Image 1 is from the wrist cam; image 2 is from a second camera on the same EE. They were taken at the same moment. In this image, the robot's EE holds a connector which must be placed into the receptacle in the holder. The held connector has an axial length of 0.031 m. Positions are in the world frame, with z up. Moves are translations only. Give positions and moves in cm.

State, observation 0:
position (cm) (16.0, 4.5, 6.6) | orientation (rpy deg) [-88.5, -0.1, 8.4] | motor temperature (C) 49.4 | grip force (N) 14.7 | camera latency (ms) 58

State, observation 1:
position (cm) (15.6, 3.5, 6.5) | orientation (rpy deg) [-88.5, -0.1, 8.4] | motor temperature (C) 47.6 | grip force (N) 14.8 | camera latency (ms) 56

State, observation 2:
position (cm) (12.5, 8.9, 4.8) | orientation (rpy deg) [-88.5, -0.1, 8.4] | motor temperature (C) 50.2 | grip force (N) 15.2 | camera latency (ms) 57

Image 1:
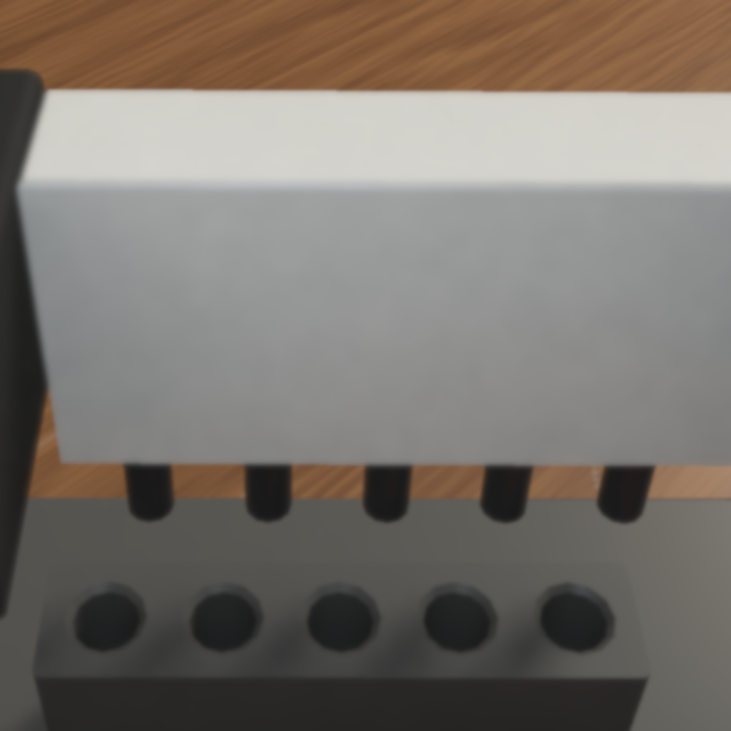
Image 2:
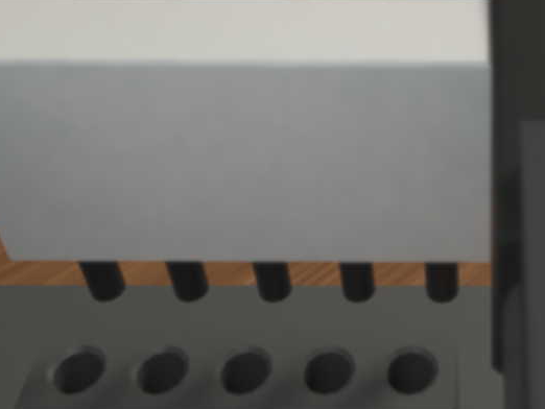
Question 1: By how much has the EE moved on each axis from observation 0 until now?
(-3.5, 4.4, -1.8)

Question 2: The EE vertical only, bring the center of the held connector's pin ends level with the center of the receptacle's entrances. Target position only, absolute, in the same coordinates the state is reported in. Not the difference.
(12.5, 8.9, 4.2)
